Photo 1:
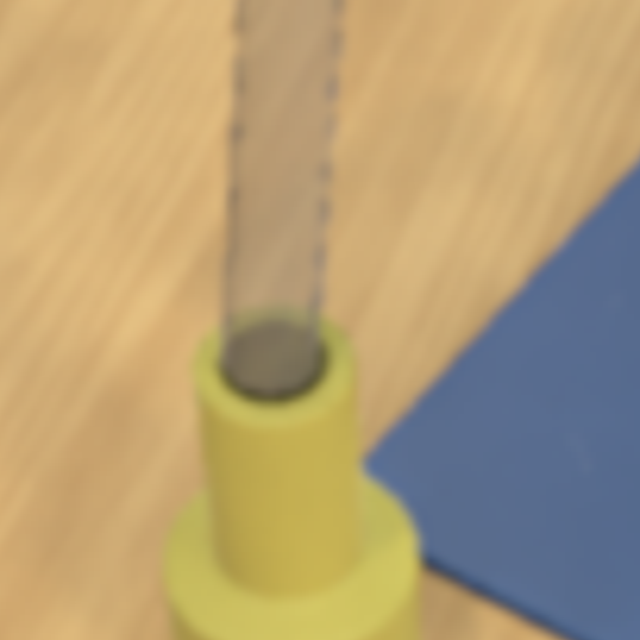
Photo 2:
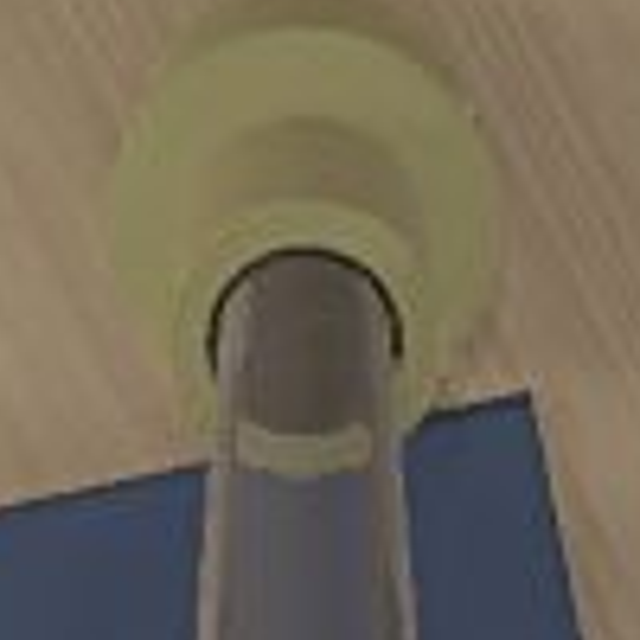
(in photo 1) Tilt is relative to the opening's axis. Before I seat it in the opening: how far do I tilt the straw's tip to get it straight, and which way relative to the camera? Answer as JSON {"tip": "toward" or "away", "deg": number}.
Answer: {"tip": "away", "deg": 5}

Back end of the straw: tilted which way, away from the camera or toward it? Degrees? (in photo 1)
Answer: Away from the camera, 5°

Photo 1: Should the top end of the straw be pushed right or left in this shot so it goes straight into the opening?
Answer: Left.

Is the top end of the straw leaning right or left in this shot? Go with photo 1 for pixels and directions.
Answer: Right.
